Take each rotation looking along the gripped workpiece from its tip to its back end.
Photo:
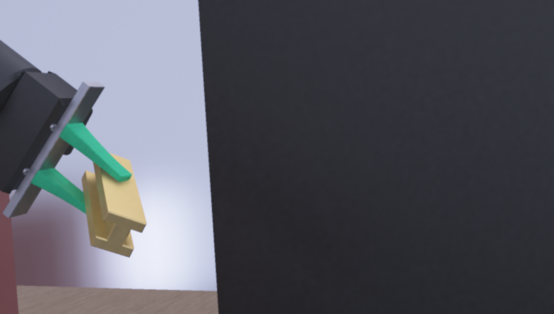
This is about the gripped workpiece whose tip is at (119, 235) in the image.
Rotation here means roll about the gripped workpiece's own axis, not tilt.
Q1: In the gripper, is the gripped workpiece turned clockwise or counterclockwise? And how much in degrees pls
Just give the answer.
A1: 6° counterclockwise
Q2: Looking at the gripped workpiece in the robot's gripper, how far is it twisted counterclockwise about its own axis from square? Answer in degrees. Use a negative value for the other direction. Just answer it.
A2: 6
